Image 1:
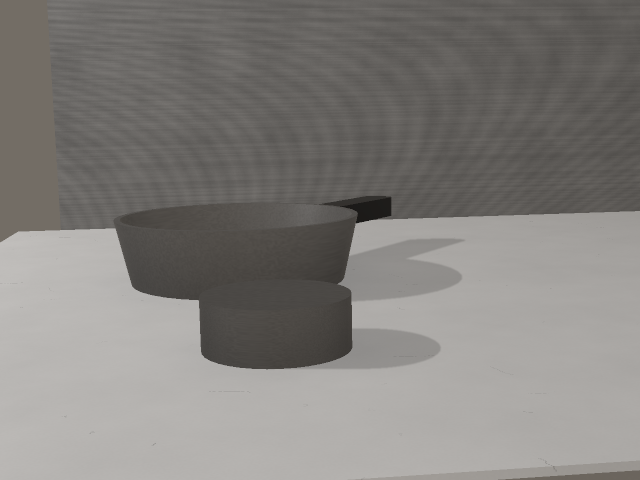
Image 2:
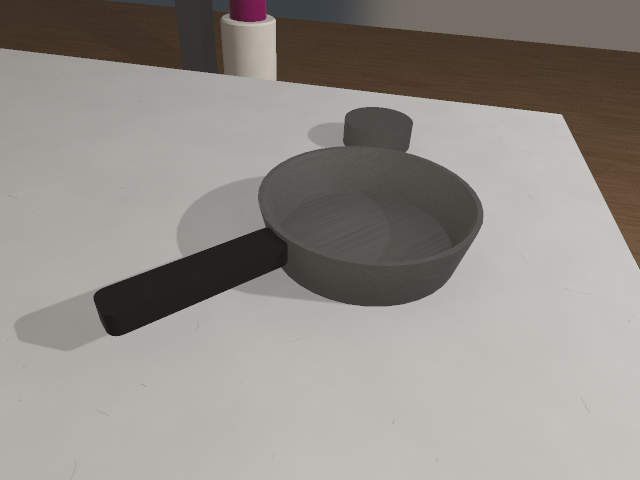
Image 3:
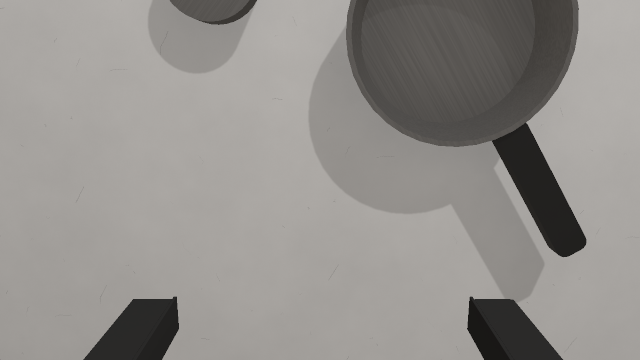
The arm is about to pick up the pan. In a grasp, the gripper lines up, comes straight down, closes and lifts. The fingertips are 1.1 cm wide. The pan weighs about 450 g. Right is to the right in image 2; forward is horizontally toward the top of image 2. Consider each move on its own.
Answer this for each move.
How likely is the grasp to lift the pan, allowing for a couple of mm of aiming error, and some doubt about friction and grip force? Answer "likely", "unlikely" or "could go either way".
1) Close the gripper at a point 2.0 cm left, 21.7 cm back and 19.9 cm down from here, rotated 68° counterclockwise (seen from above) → unlikely
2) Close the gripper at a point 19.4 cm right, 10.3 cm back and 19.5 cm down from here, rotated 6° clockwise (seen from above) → unlikely
